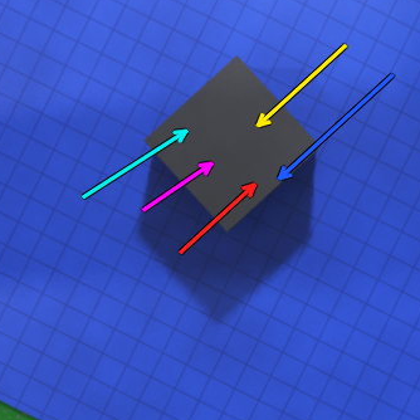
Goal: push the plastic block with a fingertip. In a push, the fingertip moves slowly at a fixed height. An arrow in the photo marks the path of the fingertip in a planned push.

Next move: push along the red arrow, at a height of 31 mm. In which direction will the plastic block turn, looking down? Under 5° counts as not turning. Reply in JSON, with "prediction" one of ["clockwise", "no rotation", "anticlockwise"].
{"prediction": "anticlockwise"}
